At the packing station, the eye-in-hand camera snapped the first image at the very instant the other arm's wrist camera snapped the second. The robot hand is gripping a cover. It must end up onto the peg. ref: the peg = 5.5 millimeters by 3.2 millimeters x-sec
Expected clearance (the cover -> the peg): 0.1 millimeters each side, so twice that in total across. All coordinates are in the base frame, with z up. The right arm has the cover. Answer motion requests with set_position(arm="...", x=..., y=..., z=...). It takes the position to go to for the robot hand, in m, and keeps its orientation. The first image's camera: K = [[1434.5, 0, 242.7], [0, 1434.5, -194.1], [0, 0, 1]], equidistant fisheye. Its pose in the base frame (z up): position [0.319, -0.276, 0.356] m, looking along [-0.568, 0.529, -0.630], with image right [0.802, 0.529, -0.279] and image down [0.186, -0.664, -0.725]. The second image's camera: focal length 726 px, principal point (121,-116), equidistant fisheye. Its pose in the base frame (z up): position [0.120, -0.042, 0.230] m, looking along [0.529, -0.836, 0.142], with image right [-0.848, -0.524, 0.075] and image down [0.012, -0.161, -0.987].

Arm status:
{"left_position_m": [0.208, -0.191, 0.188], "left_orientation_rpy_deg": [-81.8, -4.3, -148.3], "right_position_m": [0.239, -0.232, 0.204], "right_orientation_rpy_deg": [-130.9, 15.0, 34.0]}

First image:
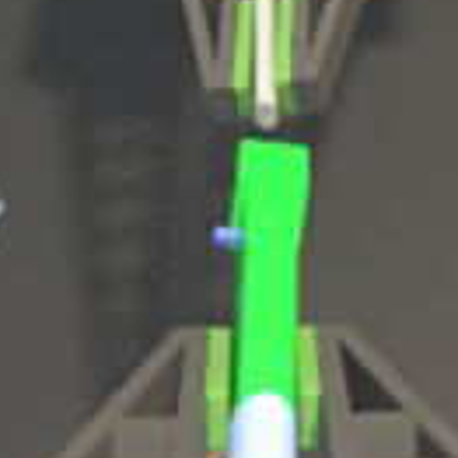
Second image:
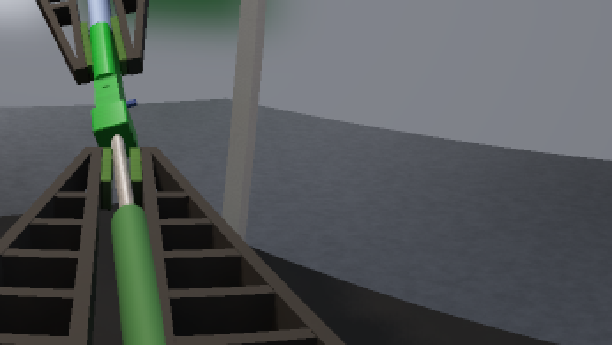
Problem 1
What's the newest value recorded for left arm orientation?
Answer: [-81.8, -4.3, -148.3]

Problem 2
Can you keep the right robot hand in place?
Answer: set_position(arm="right", x=0.239, y=-0.232, z=0.204)
